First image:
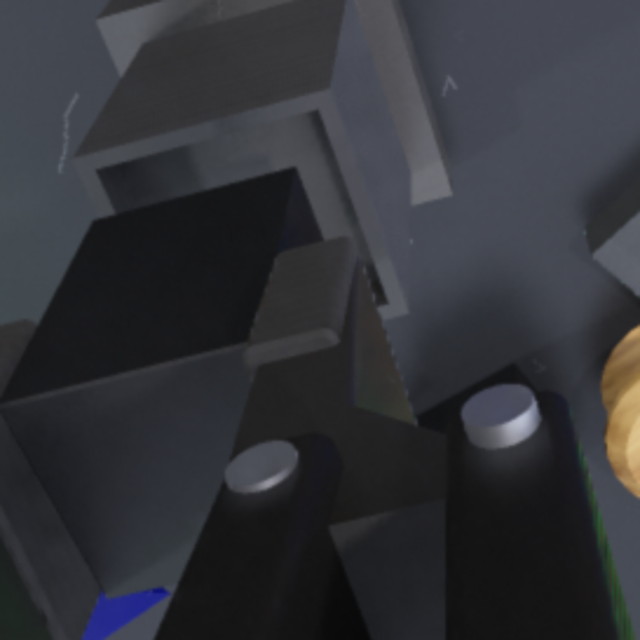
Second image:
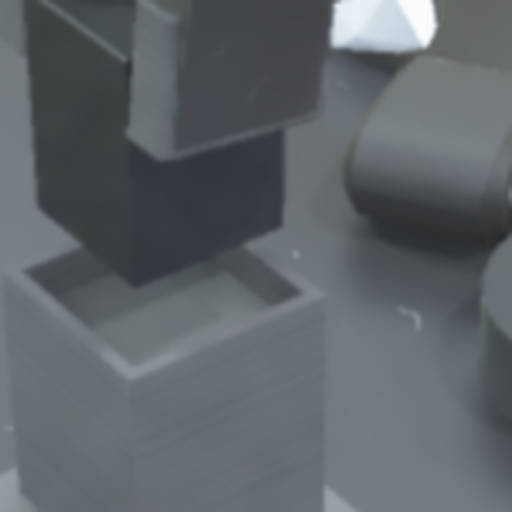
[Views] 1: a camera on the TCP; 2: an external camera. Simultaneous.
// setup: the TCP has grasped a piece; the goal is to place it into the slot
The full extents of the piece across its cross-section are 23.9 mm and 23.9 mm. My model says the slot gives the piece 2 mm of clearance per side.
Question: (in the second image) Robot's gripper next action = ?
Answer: It's lined up and straight, so guide it straight in.
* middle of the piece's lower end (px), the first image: [232, 280]
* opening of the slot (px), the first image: [246, 239]
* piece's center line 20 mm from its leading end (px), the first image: [203, 384]
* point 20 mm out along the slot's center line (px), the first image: [222, 330]
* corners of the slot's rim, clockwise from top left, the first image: [94, 169], [318, 109], [389, 304], [182, 356]
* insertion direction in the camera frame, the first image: [-0.02, -0.46, 0.89]
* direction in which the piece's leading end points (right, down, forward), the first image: [-0.03, -0.46, 0.89]
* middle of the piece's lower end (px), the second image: [159, 219]
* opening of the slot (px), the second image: [161, 281]
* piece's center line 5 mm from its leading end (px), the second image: [158, 187]
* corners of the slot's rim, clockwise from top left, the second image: [21, 270], [187, 202], [305, 293], [133, 367]
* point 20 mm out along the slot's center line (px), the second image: [157, 157]
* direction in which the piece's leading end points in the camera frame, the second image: [0.06, 0.76, 0.65]
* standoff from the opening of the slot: 10.0 mm
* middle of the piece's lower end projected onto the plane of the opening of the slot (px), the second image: [161, 280]
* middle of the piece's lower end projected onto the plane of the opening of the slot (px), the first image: [243, 238]
